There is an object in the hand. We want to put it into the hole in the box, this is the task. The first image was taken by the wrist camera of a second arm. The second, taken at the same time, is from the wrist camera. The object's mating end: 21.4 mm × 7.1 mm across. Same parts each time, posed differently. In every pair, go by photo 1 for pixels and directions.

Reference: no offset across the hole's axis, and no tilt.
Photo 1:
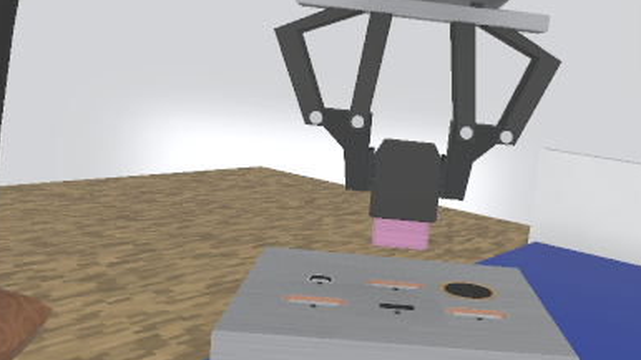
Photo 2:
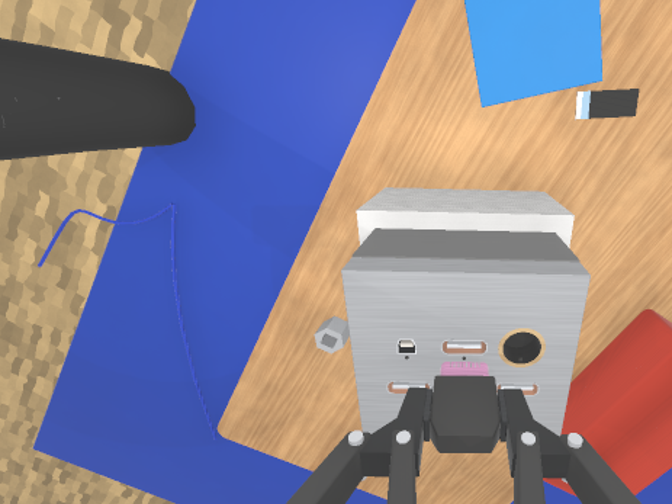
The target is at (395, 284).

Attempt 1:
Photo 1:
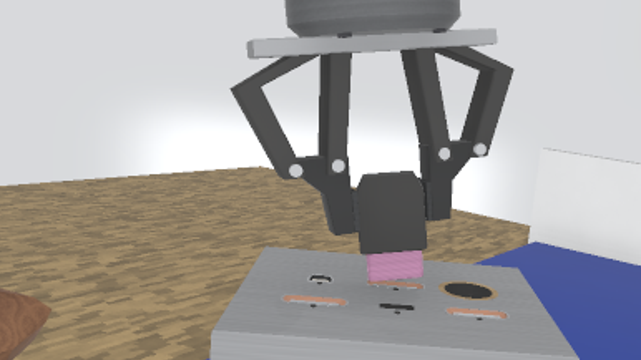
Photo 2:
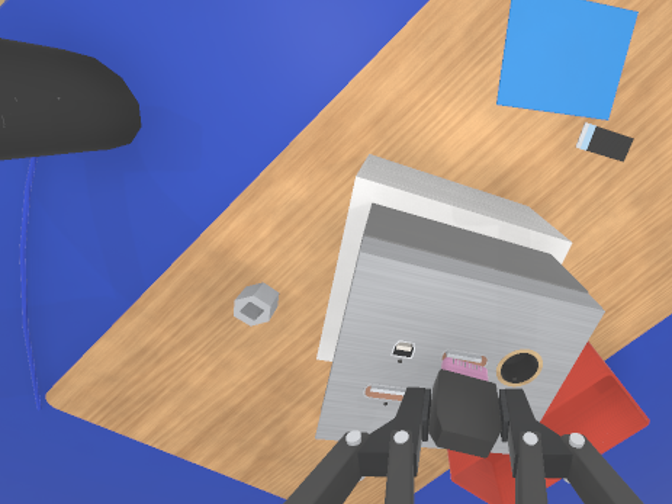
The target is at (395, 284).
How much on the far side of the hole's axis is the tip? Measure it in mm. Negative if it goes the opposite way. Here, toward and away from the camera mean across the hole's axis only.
-2
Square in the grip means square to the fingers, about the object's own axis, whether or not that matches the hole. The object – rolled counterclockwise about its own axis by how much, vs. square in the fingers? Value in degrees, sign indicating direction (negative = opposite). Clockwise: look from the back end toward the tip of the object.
-18
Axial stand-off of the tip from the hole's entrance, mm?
4 mm

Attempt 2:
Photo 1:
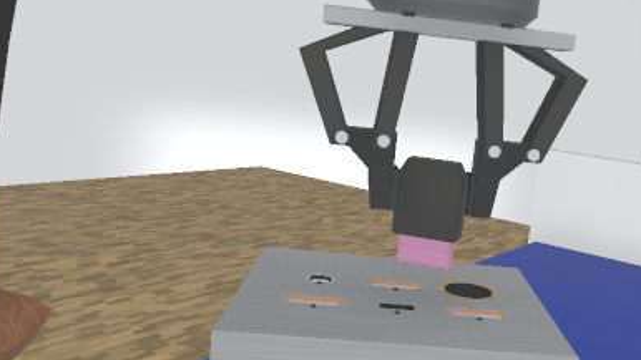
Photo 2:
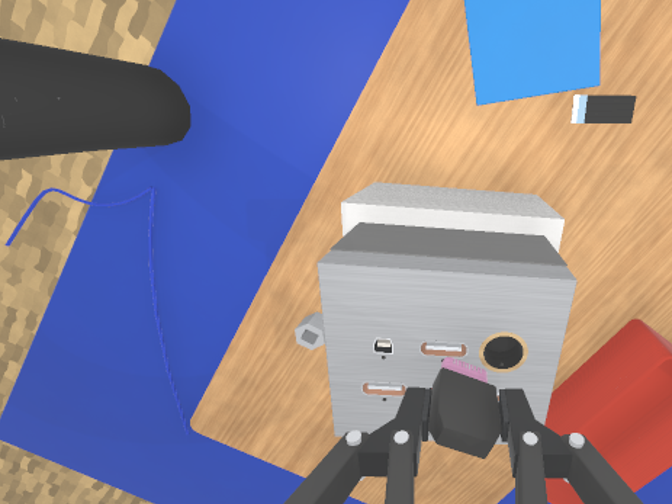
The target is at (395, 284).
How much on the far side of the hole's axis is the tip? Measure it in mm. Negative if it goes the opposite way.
-2
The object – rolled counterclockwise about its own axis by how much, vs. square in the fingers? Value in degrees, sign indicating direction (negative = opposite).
-23
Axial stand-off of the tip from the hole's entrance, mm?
10 mm

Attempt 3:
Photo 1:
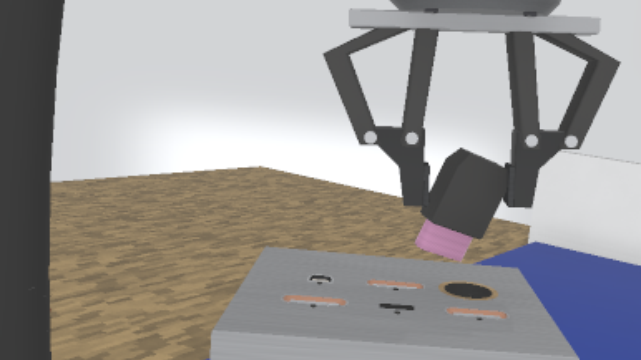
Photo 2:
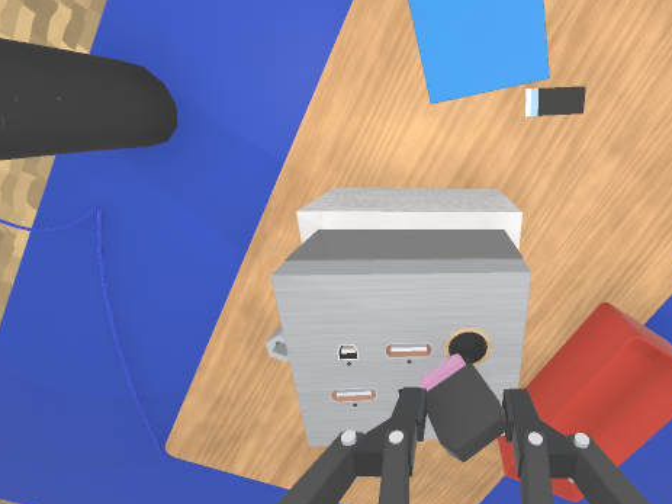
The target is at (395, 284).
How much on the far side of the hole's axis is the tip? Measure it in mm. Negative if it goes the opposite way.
1
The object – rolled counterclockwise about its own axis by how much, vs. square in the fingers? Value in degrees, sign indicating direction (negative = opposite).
25
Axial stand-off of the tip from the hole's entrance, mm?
14 mm
